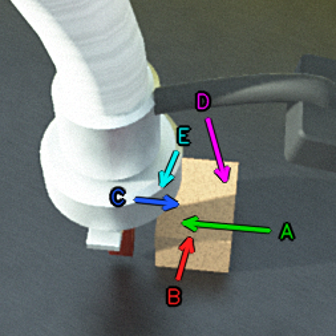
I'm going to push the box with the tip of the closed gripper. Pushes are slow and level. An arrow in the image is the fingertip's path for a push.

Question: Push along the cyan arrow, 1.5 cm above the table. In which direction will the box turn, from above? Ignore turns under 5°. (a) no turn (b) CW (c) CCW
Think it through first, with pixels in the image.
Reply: The push goes from (176, 152) to (162, 184).
In the image, it goes mostly down.
The center of mass is at (196, 214).
The push's line passes left of the center of mass.
Pushing down, left of the center of mass, turns it counterclockwise.
Answer: c
